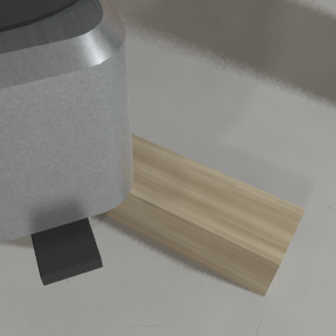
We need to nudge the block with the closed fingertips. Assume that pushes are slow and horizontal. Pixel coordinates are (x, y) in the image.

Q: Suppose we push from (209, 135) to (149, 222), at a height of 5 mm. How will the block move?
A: It slides, and turns counterclockwise by about 40° (seen from above).
